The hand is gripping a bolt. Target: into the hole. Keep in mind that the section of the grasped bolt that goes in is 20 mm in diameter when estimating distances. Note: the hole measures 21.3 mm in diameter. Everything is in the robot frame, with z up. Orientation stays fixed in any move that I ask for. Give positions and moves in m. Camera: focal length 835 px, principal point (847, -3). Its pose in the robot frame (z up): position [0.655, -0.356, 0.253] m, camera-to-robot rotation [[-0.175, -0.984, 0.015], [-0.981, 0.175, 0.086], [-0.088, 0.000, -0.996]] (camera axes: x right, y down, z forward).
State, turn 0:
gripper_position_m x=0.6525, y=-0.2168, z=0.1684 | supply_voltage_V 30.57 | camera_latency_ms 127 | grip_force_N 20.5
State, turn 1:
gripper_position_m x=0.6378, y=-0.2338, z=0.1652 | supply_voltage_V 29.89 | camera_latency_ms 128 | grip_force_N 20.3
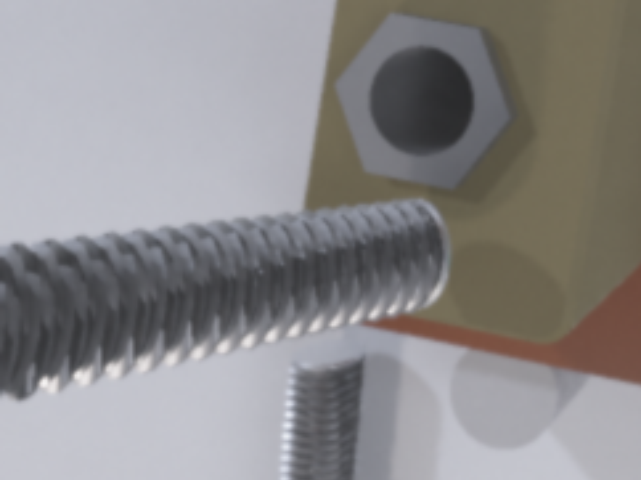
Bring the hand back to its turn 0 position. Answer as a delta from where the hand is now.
x=0.0147, y=0.0170, z=0.0032
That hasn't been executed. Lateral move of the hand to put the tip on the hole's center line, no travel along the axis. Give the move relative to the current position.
x=0.0272, y=-0.0004, z=0.0000
